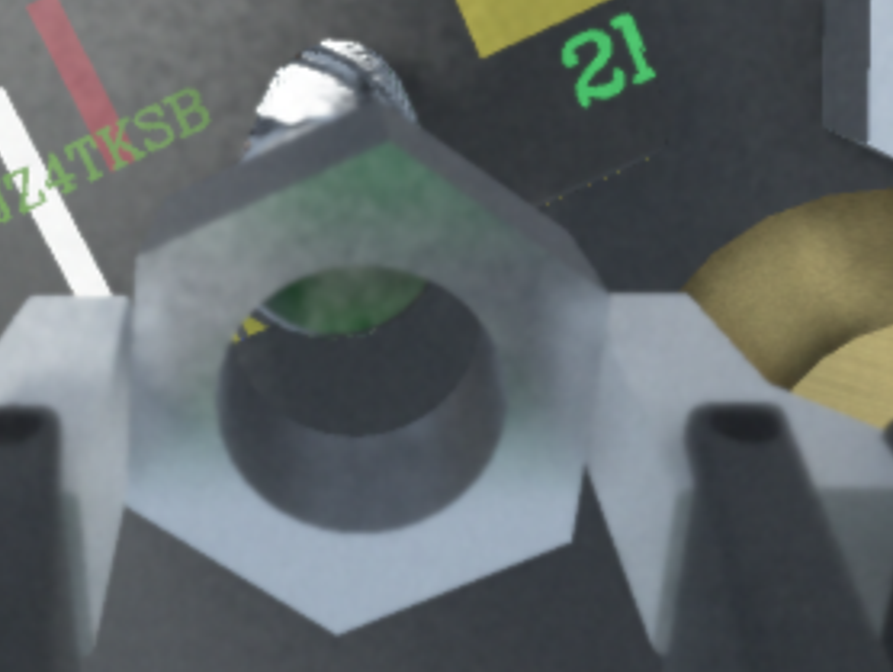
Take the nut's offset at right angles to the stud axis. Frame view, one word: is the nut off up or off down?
down

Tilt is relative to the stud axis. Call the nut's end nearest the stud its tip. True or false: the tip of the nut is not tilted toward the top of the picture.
False

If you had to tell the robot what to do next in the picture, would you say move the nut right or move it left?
I'd say move it left.
